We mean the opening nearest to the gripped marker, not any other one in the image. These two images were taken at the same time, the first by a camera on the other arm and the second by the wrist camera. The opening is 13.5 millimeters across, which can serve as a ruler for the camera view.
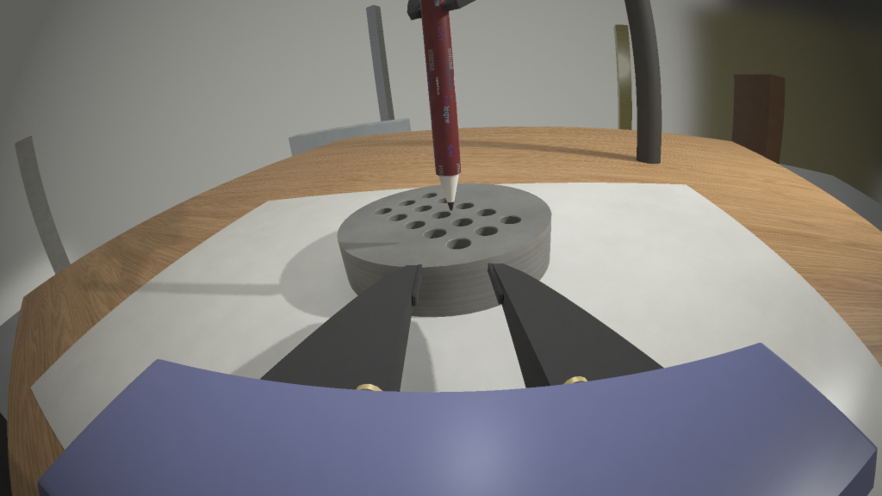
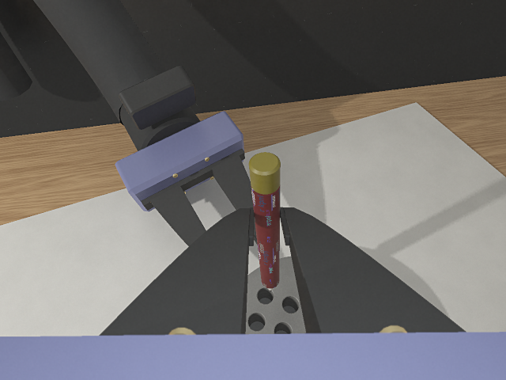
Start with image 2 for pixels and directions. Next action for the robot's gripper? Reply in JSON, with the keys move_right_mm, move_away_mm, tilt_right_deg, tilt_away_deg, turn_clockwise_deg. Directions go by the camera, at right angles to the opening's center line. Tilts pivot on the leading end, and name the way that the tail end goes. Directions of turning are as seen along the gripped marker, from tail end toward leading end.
{"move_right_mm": -4.1, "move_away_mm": 2.0, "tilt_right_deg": 2, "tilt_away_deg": -1, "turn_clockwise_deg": 0}
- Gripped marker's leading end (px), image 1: (451, 210)
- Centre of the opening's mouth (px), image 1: (458, 243)
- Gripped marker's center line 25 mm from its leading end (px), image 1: (447, 164)
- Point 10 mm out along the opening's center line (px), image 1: (456, 226)
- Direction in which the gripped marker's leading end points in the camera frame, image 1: [0.08, 0.88, 0.47]
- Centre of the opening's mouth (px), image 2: (265, 295)
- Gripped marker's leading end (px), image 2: (270, 290)
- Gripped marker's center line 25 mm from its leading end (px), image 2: (270, 277)
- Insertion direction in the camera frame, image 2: [0.02, 0.61, 0.79]
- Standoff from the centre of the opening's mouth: 18.0 mm
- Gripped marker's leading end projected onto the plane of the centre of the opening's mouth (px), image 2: (270, 298)
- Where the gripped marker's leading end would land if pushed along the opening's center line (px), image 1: (454, 240)

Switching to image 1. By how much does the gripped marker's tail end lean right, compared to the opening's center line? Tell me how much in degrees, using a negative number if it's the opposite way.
+1.5

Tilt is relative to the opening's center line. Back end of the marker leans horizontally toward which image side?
Right
